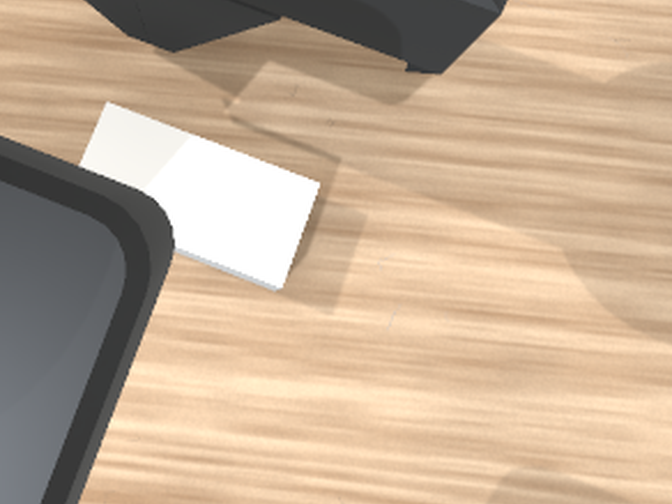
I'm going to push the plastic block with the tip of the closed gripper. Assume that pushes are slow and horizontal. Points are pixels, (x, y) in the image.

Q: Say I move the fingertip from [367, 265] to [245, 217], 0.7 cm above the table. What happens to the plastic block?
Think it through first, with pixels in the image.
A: In the image, it goes mostly left.
The center of mass is at [191, 197].
The push's line passes through the center of mass.
Pushing left, through the center of mass, slides it with almost no turn.
Answer: It slides along with almost no turn.
